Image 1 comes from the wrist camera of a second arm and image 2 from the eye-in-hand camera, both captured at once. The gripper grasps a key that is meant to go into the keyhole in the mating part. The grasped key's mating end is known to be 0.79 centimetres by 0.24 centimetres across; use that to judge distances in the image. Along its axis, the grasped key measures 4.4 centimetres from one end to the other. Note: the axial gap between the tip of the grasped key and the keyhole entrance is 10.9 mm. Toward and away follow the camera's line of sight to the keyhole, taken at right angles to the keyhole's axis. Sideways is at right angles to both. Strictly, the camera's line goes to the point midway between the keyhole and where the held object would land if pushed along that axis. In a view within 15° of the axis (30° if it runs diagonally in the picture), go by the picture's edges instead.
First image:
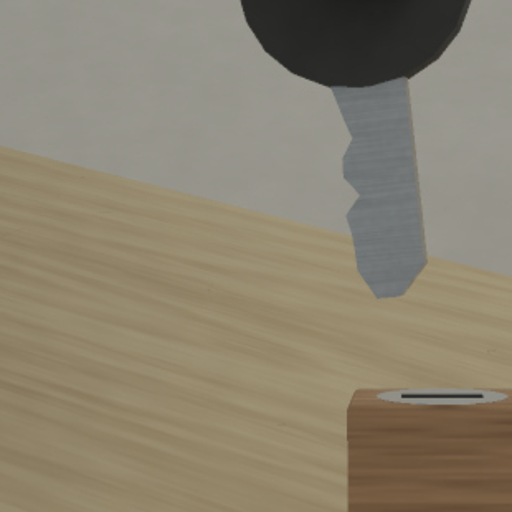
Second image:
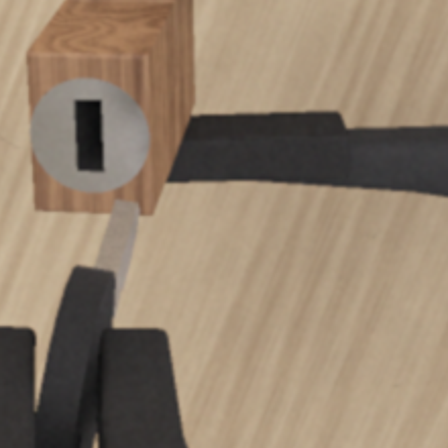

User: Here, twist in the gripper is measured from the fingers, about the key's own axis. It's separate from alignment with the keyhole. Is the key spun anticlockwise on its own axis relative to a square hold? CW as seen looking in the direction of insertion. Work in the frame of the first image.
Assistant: No
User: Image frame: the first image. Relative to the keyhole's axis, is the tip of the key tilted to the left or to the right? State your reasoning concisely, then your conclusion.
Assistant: Tip at (390, 296)
20 mm back along its center line: (368, 97)
If it were straight, that would be at (390, 96)
The difference has a component of 21.4 px to the left
At about 10.03 px/mm, that's 21.4 / 10.03 = 2.1 mm
Its tail end leans asin(2.1 / 20) = 6° that way, so its tip points to the right
Answer: Right
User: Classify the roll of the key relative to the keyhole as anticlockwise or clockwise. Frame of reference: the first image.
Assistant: Clockwise
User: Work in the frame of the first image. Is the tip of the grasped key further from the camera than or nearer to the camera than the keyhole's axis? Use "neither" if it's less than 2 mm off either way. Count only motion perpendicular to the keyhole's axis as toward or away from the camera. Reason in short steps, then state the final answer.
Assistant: The first image: tip at (390, 296), keyhole at (442, 396)
The second image: tip at (127, 219), keyhole at (89, 135)
Let g be the gap along the axis, d the offset away from the first image's camera, and s the offset to the right in the first image
s ≈ -5.3 mm
In the first image it looks 10.0 mm out along the axis: 0.99 g + 0.12 d = 10.0
In the second image it looks 7.8 mm across the axis (right is positive): -0.88 d - 0.47 s = 7.8
Solving: g = 10.8 mm, d = -6.0 mm
Answer: Nearer
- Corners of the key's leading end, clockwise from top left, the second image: (117, 208), (139, 211), (137, 230), (115, 226)
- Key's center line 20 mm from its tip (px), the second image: (96, 322)
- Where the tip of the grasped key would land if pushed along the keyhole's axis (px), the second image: (143, 181)
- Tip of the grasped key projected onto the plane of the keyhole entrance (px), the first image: (390, 403)
